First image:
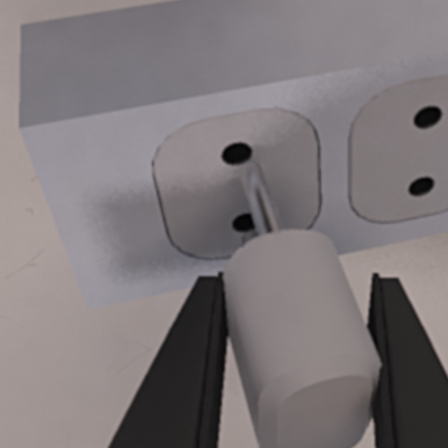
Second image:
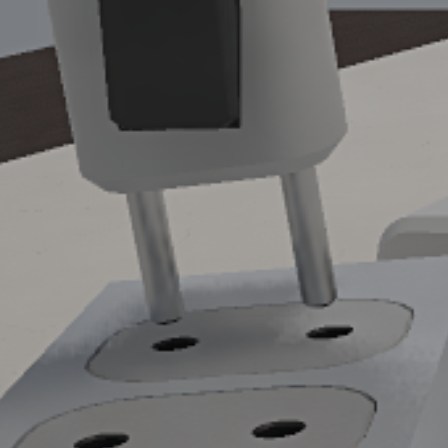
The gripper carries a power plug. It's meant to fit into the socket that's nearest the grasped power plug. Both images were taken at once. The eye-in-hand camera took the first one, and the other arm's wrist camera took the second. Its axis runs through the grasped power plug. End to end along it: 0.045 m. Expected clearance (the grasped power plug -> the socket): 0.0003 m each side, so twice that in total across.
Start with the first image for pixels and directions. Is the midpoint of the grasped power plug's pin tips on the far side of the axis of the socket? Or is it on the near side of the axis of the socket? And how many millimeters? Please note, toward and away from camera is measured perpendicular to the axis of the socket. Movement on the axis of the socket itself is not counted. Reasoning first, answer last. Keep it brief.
The first image: tip at [250, 203], socket at [241, 189]
The second image: tip at [244, 311], socket at [252, 338]
Let g be the gap along the axis, d the offset away from the first image's camera, and s the offset to the right in the first image
s ≈ 1.0 mm
In the first image it looks 3.0 mm out along the axis: 0.72 g + 0.69 d = 3.0
In the second image it looks -0.6 mm across the axis (right is positive): -0.99 d - 0.12 s = -0.6
Solving: g = 3.7 mm, d = 0.5 mm
Answer: 0.5 mm to the far side
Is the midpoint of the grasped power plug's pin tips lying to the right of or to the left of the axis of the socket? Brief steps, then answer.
Tip at [250, 203], socket at [241, 189]
Gap along the axis ≈ 3.6 mm
Pushed straight in, it lands at [247, 190]
Its miss has a component of 5.2 px right
Scale that way ≈ 5.29 px/mm
Offset = 5.2 / 5.29 = 1.0 mm
Answer: Right
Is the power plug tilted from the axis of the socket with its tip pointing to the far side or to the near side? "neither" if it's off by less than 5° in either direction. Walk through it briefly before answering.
Tip at [250, 203]
30 mm back along its center line: [295, 339]
If it were straight, that would be at [285, 336]
The difference has a component of 5.6 px to the far side
At about 3.41 px/mm, that's 5.6 / 3.41 = 1.6 mm
Its back end leans asin(1.6 / 30) = 3° that way, so its tip points to the near side
Answer: neither
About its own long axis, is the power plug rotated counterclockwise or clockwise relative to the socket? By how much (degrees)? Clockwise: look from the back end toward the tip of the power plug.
3° clockwise
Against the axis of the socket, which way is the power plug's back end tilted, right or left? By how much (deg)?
3° right
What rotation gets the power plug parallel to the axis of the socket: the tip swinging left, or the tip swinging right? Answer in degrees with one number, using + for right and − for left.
3
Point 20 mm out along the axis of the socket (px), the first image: [262, 271]
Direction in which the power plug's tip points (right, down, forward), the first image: [-0.30, -0.70, 0.65]
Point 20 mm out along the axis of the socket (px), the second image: [233, 177]
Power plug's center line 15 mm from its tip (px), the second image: [222, 193]
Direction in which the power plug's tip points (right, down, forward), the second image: [0.15, 0.97, 0.20]
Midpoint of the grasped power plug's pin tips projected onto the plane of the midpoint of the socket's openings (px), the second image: [247, 340]
